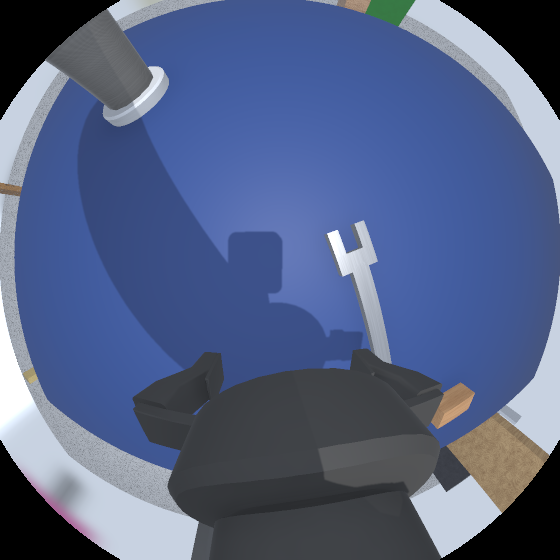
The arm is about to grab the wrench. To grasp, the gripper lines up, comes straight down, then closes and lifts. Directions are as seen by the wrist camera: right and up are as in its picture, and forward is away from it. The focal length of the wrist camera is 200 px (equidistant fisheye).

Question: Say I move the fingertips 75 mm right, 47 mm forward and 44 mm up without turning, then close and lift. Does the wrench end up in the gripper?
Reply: Yes.

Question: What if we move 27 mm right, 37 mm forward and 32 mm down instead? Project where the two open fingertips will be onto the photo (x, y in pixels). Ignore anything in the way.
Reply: [269, 383] and [361, 376]

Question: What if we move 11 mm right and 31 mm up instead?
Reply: [238, 320] and [370, 317]

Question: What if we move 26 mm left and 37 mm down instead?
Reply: [193, 407] and [308, 411]

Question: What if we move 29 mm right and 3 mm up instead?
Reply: [268, 364] and [389, 354]

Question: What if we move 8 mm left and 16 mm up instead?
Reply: [208, 342] and [340, 341]

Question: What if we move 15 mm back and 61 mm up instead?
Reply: [210, 267] and [364, 268]

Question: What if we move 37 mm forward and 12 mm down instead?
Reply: [235, 361] and [334, 358]

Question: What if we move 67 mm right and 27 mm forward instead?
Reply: [321, 352] and [408, 341]
